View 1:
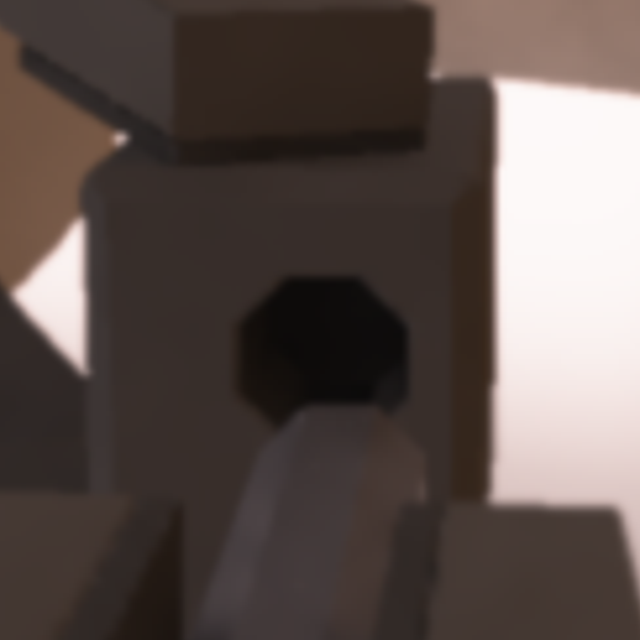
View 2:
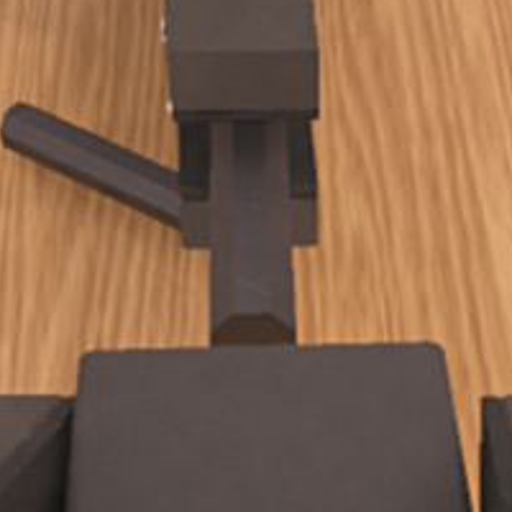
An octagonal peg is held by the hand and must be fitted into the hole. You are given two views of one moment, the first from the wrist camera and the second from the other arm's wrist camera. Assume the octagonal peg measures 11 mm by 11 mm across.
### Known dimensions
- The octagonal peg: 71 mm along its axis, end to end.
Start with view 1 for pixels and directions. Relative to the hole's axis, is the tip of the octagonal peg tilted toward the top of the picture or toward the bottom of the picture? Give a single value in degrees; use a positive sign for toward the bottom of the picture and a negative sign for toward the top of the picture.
-0.8
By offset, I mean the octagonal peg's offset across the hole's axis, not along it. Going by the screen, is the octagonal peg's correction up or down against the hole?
The correction is up on the screen.
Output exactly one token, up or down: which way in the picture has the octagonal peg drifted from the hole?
down
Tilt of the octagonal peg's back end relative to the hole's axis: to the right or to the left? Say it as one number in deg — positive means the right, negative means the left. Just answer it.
+0.5
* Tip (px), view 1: [342, 484]
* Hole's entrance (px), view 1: [323, 361]
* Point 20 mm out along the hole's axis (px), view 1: [299, 424]
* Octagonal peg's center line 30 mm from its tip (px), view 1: [308, 624]
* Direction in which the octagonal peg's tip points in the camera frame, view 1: [0.00, -0.31, 0.95]
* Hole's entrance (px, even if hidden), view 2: [222, 450]
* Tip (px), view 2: [253, 346]
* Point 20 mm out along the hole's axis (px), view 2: [220, 332]
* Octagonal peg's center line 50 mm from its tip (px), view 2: [248, 124]
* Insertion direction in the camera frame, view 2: [0.10, 0.73, -0.67]
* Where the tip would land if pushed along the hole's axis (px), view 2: [258, 466]
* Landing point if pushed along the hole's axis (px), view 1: [363, 415]
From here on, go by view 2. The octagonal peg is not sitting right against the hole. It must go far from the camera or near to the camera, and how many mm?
Near to the camera, by 2.9 mm.
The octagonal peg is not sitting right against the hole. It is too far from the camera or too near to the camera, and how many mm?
Too far from the camera, by 2.9 mm.
